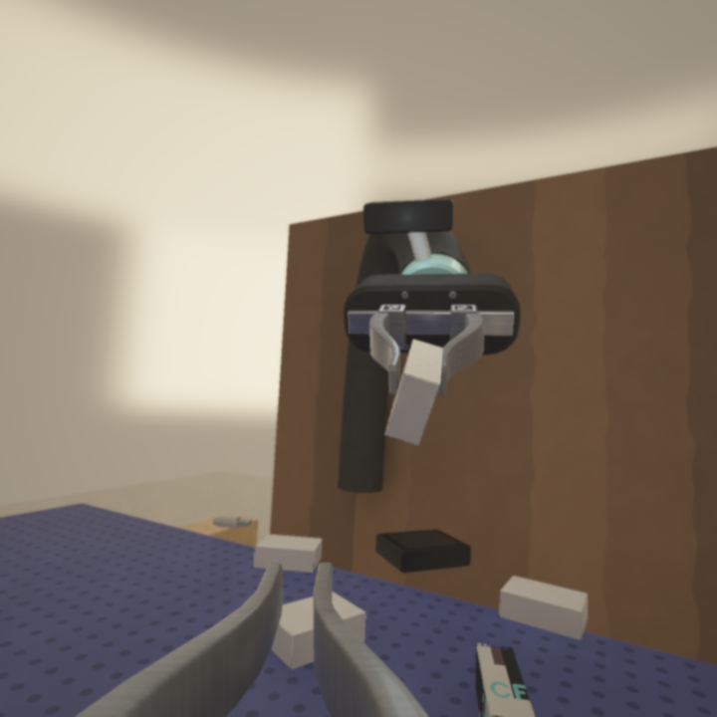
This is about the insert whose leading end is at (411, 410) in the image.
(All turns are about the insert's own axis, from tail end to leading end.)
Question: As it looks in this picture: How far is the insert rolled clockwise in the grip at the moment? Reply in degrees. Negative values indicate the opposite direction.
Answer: 17
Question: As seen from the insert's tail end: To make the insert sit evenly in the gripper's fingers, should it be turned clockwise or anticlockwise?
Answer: Clockwise
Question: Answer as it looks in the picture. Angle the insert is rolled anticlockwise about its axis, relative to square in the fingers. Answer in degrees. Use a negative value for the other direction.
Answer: -17
